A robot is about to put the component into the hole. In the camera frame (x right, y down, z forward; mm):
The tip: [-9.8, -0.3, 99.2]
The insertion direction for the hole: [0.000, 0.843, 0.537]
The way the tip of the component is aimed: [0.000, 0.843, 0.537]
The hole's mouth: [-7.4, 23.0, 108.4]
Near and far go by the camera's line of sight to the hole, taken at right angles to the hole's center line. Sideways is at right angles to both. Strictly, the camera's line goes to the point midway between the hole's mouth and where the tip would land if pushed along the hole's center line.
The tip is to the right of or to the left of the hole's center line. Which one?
Left
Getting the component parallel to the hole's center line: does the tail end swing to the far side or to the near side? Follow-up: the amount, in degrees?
0°
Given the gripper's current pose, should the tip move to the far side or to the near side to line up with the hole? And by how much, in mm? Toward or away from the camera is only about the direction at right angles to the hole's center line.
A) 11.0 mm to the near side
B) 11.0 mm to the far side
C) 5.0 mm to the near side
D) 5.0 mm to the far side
C
